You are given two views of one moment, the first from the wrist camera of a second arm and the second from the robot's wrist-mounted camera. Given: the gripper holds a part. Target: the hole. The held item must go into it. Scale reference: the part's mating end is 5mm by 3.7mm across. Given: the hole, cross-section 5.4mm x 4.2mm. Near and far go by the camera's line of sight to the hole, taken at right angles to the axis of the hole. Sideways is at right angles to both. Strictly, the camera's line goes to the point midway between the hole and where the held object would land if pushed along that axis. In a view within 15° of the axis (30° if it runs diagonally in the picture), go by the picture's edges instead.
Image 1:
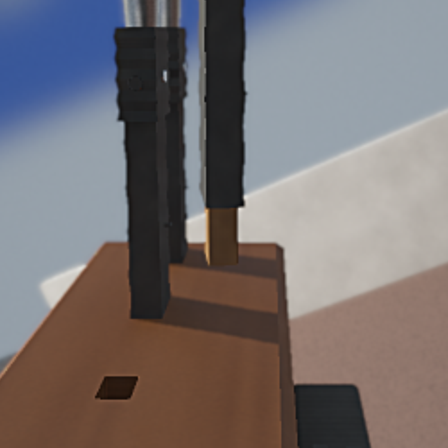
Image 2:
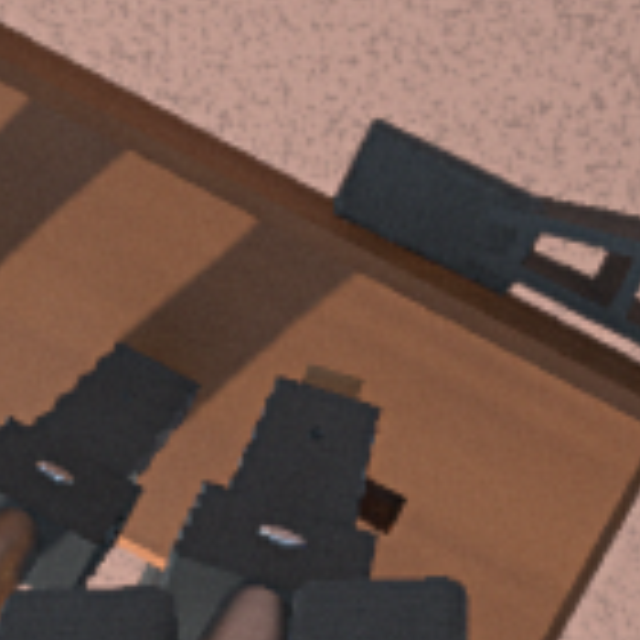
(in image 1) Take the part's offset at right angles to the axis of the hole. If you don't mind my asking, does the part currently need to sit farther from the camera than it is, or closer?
closer
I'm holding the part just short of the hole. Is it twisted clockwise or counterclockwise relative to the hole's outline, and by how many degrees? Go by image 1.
Counterclockwise, 10.3 degrees.
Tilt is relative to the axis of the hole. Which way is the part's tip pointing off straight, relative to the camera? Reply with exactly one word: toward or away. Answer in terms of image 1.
away
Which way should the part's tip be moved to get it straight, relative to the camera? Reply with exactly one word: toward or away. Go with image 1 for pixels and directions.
toward
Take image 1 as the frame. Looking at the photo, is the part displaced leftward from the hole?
No
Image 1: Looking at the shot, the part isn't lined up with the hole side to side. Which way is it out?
Right
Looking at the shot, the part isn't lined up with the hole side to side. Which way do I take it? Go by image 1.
Left
